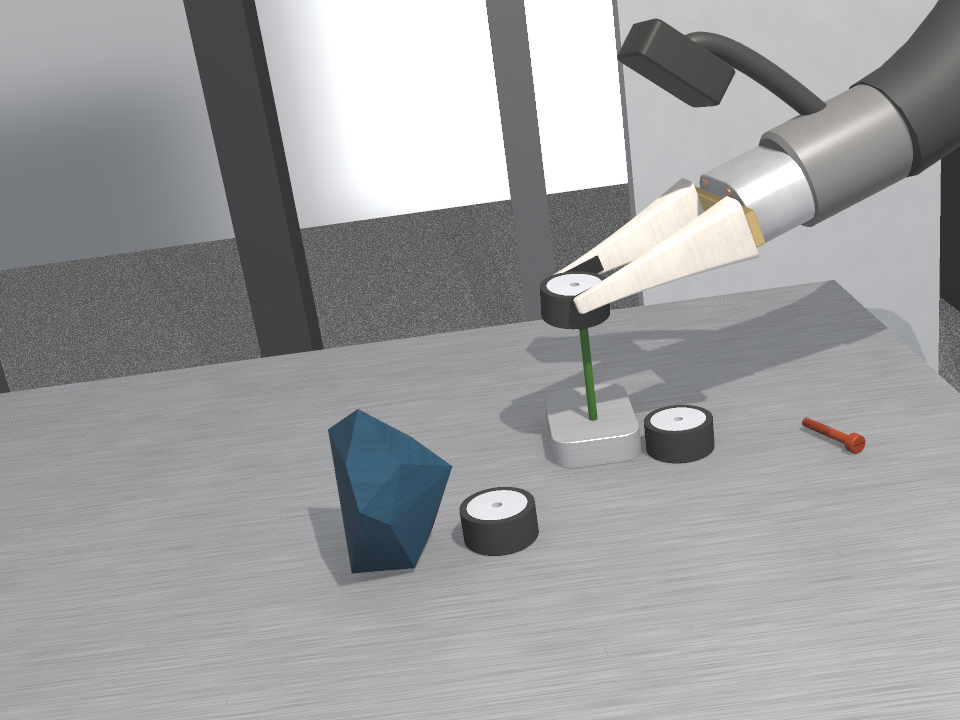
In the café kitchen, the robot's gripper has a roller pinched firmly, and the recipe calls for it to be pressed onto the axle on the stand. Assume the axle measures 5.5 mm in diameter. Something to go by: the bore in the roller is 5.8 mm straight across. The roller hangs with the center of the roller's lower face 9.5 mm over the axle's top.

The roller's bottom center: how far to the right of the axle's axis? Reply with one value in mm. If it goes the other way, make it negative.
-4
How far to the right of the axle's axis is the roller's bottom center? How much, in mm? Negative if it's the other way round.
-4
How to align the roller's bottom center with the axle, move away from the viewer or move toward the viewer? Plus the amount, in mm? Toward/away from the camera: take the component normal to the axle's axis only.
away, 2 mm
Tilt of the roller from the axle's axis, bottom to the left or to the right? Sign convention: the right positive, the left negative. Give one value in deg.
-4
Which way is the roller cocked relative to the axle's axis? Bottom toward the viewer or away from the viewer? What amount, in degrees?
away, 5 degrees
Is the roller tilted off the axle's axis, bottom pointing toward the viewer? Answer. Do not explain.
no
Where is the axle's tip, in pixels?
(583, 328)
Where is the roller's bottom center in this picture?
(575, 315)
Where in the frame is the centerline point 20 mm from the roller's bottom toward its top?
(574, 284)
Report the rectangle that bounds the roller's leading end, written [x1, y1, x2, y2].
[541, 301, 610, 329]
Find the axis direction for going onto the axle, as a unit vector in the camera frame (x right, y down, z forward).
[0.13, 0.92, 0.36]
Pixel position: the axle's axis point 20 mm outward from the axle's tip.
(580, 296)
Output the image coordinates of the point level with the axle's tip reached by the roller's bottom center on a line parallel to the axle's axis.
(577, 329)
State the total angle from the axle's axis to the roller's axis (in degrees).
7 degrees
